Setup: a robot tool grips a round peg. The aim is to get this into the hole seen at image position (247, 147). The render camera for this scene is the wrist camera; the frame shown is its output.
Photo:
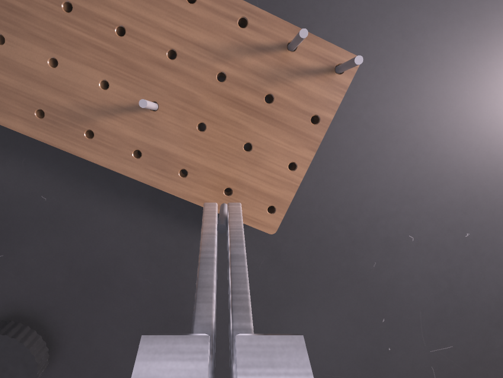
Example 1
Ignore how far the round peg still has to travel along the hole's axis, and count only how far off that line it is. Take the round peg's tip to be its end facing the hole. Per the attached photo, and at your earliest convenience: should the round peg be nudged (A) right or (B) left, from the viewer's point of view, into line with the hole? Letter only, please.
A
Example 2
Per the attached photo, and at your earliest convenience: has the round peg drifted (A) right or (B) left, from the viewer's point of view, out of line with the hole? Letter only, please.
B
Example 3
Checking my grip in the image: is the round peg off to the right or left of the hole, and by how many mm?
Left, 14 mm
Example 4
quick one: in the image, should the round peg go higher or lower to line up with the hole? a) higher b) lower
a
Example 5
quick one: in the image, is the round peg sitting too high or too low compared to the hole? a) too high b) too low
b
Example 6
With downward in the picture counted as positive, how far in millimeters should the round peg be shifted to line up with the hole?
-29 mm
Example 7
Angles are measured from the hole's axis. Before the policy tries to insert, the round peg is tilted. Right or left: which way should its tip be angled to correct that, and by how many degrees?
Left, 2.1 degrees
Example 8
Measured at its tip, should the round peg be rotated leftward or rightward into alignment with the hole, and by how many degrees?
Leftward, 2.1°
